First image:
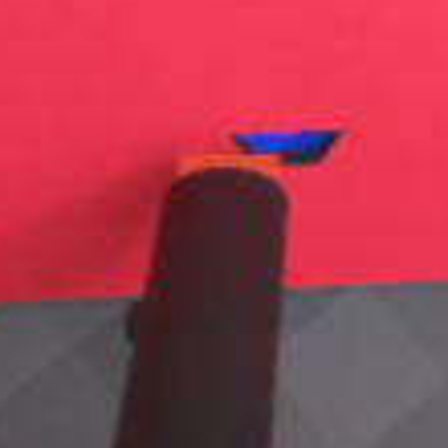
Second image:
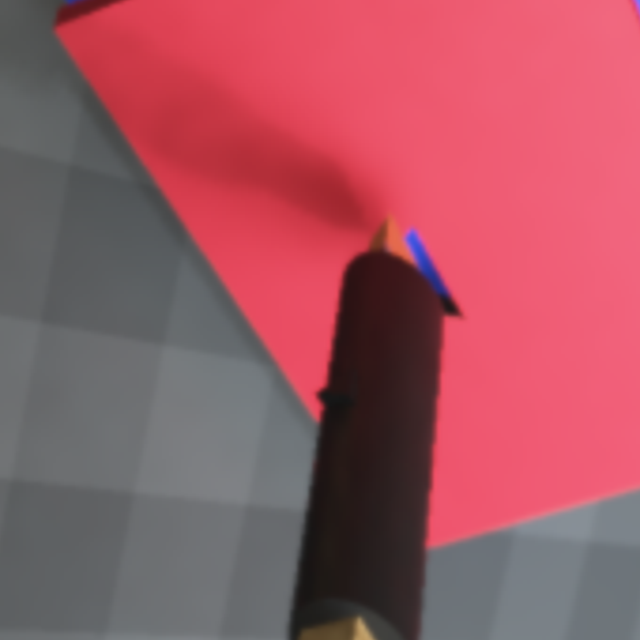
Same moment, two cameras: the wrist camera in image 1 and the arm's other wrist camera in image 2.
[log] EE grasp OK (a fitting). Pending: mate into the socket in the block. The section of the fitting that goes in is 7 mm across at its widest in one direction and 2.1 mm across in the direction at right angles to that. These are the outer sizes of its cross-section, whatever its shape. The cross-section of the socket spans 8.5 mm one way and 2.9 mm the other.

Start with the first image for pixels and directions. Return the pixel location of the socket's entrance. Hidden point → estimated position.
[286, 149]
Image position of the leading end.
[231, 165]
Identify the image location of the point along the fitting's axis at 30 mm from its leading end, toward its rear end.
[194, 431]
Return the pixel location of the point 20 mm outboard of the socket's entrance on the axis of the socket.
[301, 305]
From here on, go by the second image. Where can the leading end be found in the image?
[398, 258]
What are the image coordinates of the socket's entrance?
[420, 280]
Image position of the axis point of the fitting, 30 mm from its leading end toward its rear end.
[362, 572]
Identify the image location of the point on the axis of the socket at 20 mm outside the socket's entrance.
[412, 491]
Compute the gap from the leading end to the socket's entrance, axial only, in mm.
2.7 mm
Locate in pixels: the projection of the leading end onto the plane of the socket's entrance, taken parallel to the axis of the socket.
[399, 233]
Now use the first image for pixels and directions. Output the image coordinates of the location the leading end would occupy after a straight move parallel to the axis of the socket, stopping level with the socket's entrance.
[230, 147]
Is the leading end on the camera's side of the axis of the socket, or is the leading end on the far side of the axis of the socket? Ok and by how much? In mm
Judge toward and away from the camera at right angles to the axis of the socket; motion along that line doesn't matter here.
Camera's side, 0.5 mm
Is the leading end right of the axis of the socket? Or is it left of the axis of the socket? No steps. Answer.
Left
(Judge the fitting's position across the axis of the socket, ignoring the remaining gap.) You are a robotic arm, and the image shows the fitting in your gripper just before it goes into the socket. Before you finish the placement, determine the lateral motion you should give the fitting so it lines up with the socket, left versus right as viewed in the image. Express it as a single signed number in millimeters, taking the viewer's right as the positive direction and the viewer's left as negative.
+4.2 mm
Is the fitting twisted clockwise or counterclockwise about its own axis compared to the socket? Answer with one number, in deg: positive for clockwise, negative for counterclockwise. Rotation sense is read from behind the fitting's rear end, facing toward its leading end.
0
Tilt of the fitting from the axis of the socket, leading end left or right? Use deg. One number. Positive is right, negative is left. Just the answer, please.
+5
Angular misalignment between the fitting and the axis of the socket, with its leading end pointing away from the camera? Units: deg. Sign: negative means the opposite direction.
0
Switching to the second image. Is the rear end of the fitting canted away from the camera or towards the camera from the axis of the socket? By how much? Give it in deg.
Towards, 5 degrees
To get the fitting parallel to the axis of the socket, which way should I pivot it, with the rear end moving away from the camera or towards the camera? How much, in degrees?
Away, 5 degrees
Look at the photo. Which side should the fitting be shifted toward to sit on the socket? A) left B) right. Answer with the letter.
B
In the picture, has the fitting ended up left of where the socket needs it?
Yes
